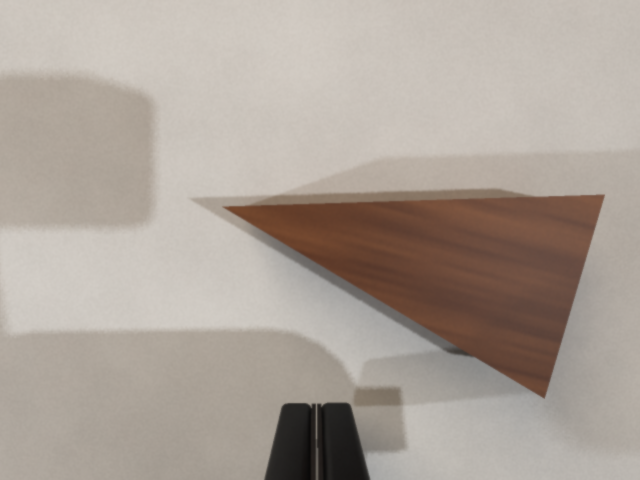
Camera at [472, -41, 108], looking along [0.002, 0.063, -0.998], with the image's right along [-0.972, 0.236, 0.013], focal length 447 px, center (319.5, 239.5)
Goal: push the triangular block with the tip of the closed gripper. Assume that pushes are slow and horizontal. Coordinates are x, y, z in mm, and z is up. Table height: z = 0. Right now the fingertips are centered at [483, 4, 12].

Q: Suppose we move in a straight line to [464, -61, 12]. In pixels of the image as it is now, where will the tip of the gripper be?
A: [329, 112]

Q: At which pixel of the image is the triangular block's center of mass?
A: [441, 261]

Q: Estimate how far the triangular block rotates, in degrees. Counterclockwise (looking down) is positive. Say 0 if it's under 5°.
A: -42
